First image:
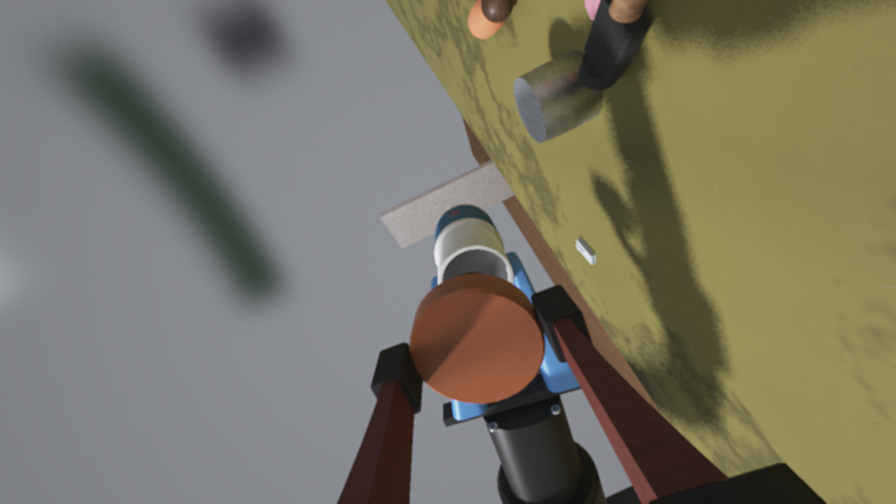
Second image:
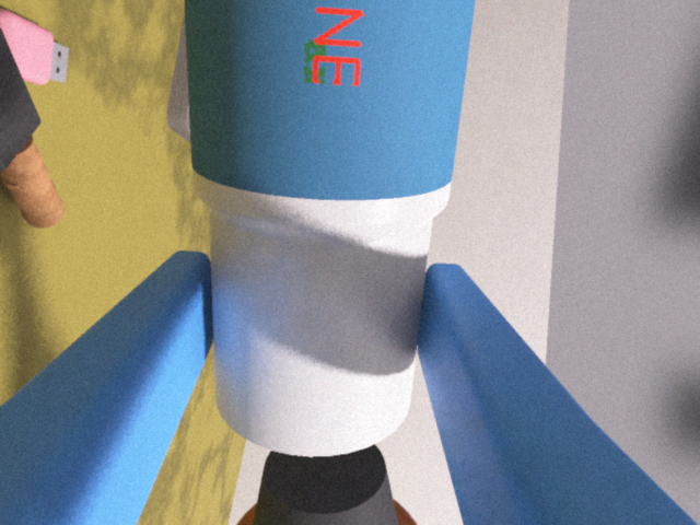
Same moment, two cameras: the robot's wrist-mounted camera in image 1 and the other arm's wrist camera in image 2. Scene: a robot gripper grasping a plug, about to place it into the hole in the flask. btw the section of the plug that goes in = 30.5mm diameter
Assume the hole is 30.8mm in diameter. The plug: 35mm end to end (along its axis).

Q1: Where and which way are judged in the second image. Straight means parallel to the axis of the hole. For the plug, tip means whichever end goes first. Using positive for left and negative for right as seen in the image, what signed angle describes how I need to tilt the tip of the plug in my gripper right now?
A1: -3°
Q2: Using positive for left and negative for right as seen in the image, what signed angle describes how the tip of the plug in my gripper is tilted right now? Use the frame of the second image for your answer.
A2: 3°
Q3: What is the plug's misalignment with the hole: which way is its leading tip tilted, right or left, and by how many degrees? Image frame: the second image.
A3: Left, 3 degrees
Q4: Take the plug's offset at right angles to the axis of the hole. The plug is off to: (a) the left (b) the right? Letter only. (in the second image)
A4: b
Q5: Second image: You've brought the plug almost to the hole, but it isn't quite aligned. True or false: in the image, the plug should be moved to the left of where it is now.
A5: True
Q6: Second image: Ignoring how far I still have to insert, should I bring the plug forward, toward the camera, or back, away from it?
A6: I should bring it forward.
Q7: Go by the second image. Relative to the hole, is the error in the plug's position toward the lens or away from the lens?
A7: Away from the lens
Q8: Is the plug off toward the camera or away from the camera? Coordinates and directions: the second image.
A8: away from the camera
